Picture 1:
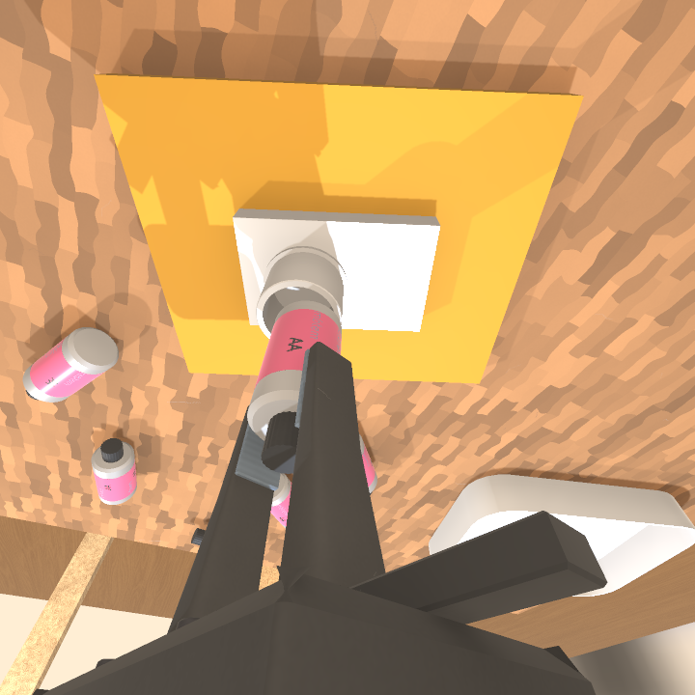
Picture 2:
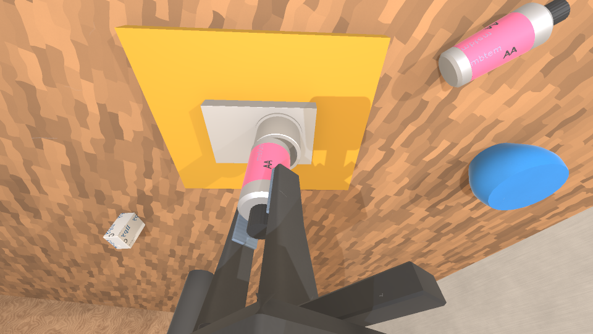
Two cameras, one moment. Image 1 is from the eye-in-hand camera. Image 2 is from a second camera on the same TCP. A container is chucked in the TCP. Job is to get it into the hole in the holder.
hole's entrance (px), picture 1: (299, 318)
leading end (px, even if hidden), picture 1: (308, 326)
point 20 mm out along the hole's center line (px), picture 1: (292, 348)
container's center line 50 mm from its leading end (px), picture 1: (293, 417)
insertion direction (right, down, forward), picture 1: [0.02, -0.62, 0.78]
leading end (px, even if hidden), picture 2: (270, 152)
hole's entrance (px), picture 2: (276, 155)
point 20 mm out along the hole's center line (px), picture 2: (275, 173)
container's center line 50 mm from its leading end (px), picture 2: (264, 206)
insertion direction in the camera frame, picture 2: [-0.02, -0.65, 0.76]
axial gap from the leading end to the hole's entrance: 1.3 mm
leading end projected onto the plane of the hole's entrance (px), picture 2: (271, 151)
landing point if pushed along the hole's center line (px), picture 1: (309, 325)

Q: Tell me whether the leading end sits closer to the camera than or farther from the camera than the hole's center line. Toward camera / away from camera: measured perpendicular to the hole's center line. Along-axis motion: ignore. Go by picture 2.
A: closer

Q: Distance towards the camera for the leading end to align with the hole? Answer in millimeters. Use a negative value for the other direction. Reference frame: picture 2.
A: -2.6

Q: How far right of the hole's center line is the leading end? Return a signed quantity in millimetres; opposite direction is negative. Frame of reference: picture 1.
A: 4.7

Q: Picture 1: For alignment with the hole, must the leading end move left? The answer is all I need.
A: yes
